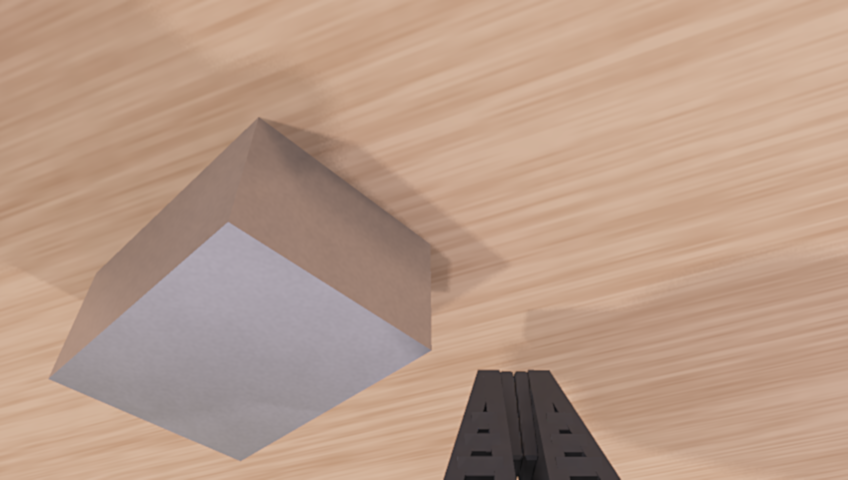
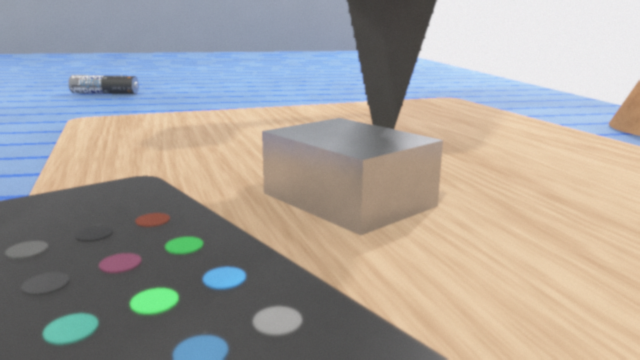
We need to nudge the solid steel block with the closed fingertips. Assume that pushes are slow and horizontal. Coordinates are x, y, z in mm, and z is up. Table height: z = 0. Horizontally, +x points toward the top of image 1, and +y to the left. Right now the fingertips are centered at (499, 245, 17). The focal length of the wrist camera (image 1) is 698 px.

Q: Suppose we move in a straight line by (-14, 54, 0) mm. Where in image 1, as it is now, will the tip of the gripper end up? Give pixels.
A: (220, 426)

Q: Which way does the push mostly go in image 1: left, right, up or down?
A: left

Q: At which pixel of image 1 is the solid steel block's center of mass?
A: (248, 308)

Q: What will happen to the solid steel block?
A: It slides, and turns clockwise by about 20° (seen from above).

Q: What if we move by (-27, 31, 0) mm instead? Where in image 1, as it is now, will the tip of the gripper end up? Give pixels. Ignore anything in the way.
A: (348, 460)
